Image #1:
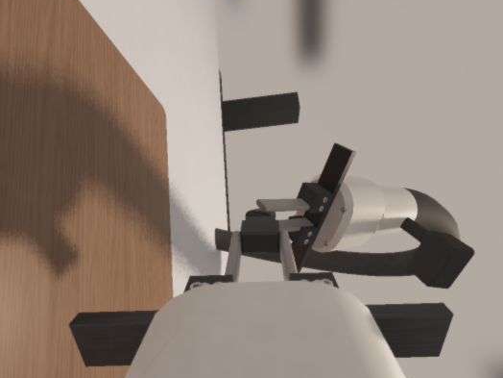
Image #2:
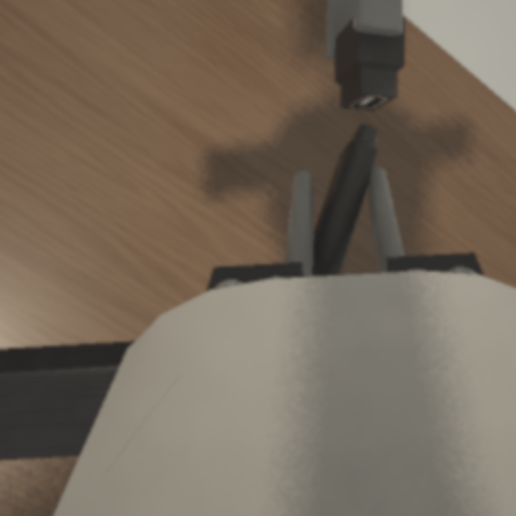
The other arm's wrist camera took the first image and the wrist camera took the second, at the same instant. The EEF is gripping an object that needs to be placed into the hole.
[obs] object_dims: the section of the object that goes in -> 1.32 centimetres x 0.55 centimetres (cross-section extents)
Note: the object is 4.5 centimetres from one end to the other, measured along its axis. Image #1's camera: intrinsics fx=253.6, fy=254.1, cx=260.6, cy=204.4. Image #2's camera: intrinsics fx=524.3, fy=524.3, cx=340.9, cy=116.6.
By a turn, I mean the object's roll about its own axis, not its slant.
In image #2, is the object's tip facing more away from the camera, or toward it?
Away

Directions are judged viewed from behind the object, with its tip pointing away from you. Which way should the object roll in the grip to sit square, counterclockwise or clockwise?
Counterclockwise

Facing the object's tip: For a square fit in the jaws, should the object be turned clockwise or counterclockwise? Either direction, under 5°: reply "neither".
Clockwise

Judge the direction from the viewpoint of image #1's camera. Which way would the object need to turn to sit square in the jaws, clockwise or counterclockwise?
Clockwise
